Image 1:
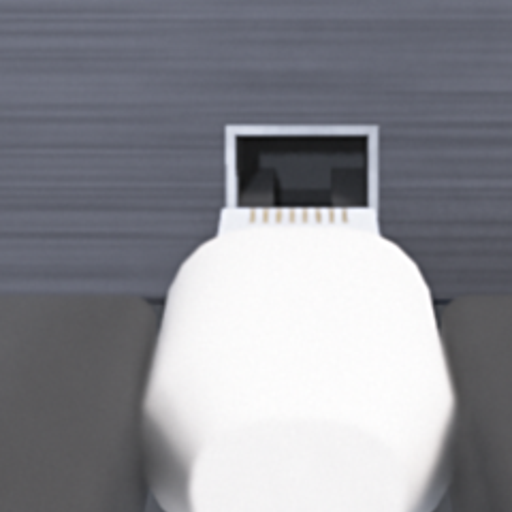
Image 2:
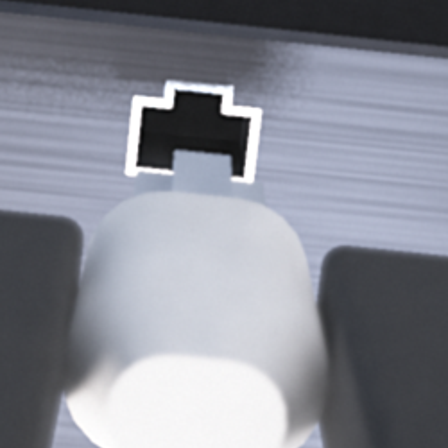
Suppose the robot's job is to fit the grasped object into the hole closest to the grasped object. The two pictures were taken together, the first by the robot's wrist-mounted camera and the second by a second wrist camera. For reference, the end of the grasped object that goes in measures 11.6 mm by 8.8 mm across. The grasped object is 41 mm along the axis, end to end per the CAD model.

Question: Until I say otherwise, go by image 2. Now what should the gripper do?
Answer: It's lined up and straight, so push it straight in.
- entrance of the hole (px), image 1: (302, 172)
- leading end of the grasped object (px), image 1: (298, 249)
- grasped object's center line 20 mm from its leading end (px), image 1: (298, 344)
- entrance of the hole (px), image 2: (193, 142)
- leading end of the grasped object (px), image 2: (196, 209)
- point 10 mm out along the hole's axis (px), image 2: (193, 169)
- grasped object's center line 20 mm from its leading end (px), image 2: (195, 292)
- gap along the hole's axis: 22.7 mm
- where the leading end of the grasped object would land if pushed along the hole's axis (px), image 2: (194, 142)
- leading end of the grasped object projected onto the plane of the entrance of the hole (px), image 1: (300, 172)
